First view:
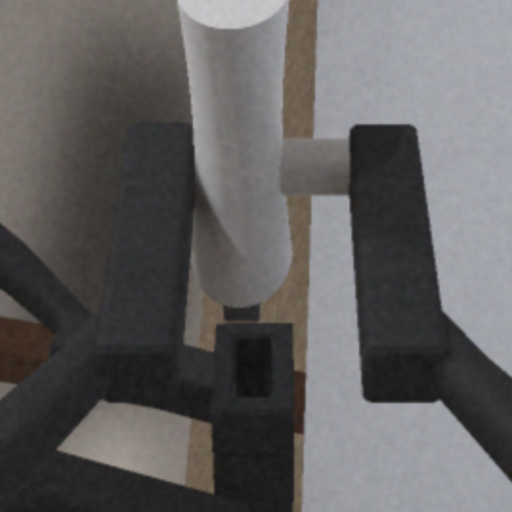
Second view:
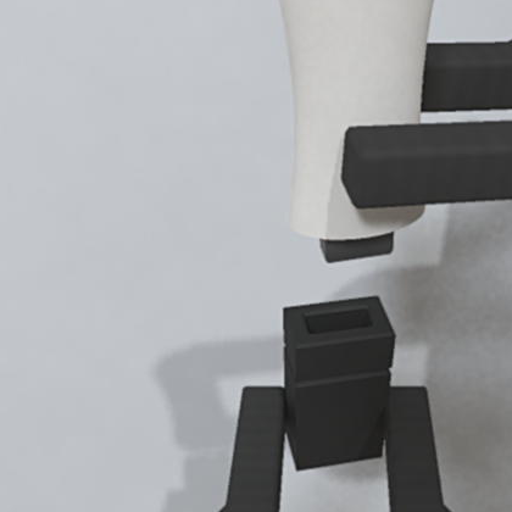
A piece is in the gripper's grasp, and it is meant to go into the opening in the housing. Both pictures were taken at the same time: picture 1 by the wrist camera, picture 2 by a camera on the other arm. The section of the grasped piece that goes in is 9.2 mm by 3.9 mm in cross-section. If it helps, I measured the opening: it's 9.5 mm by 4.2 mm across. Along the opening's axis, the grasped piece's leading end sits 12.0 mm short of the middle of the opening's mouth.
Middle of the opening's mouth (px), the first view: (253, 364)
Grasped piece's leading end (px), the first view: (243, 295)
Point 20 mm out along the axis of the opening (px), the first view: (251, 226)
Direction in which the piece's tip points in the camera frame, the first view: [0.00, 0.84, 0.55]
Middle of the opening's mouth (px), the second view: (338, 319)
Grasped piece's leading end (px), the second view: (356, 250)
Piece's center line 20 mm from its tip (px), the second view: (357, 104)
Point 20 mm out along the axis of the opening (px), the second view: (344, 194)
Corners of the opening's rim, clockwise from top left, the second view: (303, 314), (366, 305), (374, 324), (309, 332)
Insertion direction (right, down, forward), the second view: [-0.03, 0.69, 0.73]
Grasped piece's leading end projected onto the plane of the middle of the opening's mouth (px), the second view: (352, 321)
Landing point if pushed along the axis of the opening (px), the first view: (245, 375)
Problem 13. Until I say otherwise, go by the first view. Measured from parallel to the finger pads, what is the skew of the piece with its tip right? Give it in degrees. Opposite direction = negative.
1
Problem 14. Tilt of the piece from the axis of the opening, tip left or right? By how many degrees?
0°
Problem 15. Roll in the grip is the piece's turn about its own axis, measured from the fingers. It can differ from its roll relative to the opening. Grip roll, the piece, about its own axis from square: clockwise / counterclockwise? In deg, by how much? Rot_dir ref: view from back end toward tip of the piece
1° clockwise
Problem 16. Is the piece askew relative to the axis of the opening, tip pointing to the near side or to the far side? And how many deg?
3° to the near side
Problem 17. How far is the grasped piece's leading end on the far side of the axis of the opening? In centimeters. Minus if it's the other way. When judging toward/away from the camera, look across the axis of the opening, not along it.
-0.2
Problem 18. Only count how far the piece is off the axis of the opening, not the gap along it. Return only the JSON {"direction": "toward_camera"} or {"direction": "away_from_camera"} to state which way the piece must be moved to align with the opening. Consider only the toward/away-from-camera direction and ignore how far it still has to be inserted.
{"direction": "away_from_camera"}
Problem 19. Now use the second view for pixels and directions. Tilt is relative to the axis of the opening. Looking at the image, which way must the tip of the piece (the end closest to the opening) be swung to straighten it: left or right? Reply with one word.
left
